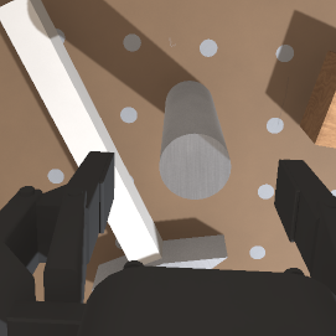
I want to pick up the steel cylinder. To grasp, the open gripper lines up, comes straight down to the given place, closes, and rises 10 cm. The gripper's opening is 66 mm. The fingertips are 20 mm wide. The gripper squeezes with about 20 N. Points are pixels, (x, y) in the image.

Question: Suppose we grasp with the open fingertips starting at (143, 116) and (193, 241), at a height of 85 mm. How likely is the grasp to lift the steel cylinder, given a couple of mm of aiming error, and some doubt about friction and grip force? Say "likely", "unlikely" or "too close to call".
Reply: too close to call
